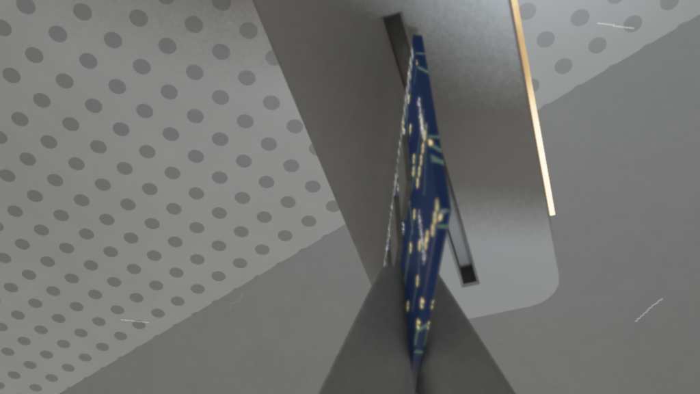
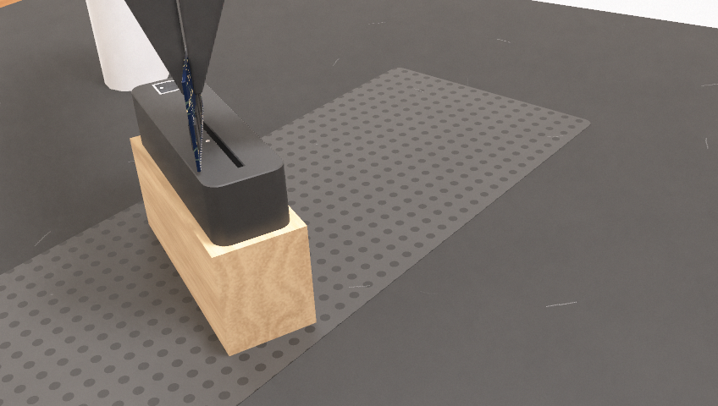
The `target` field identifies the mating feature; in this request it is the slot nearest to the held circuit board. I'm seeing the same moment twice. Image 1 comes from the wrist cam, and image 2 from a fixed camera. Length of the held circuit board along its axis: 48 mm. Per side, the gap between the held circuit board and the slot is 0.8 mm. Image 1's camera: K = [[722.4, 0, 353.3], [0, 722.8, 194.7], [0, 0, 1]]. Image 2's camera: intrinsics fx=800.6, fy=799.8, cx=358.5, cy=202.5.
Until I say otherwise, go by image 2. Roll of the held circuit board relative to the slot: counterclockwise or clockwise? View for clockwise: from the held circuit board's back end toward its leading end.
clockwise

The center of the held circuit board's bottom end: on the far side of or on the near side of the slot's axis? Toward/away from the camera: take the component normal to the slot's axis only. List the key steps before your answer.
Image 2: leading end at (201, 139), slot at (216, 138)
Image 1: leading end at (397, 187), slot at (436, 169)
Let g be the gap along the axis, d the offset away from image 2's camera, and s the offset to the right in image 2
s ≈ -8.1 mm
In image 2 it looks 0.6 mm out along the axis: 0.89 g + 0.45 d = 0.6
In image 1 it looks 2.4 mm out along the axis: 0.61 g - 0.78 d + 0.13 s = 2.4
Solving: g = 2.1 mm, d = -2.8 mm
=> near side

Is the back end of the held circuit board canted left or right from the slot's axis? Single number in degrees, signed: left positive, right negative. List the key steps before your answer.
Leading end at (201, 139)
30 mm back along its center line: (192, 87)
If it were straight, that would be at (192, 87)
The difference has a component of 0.0 px left
At about 2.01 px/mm, that's 0.0 / 2.01 = 0.0 mm
Its back end leans asin(0.0 / 30) = 0° that way
=> 0

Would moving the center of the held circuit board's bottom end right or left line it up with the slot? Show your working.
Leading end at (201, 139), slot at (216, 138)
Gap along the axis ≈ 2.1 mm
Pushed straight in, it lands at (201, 143)
Its miss has a component of 15.5 px left
Scale that way ≈ 1.92 px/mm
Offset = 15.5 / 1.92 = 8.1 mm
=> right
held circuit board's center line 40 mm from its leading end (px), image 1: (409, 340)
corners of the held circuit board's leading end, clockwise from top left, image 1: (412, 41), (421, 41), (386, 298), (379, 297)
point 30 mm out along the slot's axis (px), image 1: (452, 273)
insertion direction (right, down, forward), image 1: [0.00, -0.63, 0.78]
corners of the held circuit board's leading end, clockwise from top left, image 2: (201, 112), (204, 112), (200, 170), (197, 171)
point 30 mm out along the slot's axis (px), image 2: (208, 86)
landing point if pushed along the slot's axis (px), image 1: (397, 181)
